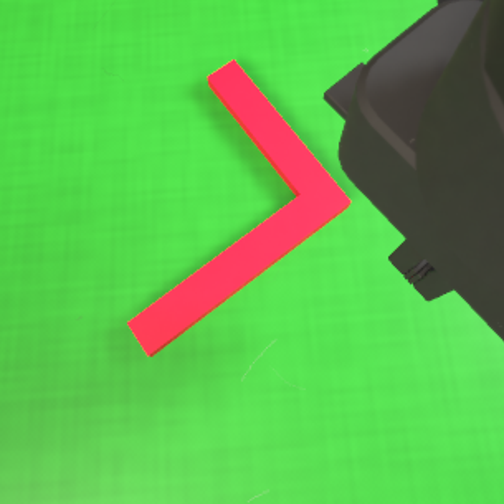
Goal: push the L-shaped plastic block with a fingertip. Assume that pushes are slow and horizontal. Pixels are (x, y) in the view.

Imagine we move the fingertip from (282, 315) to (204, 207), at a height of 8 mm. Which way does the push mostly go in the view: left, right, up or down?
up

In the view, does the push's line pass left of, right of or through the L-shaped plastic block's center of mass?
Left of it

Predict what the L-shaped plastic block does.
It slides, and turns clockwise by about 30° (seen from above).
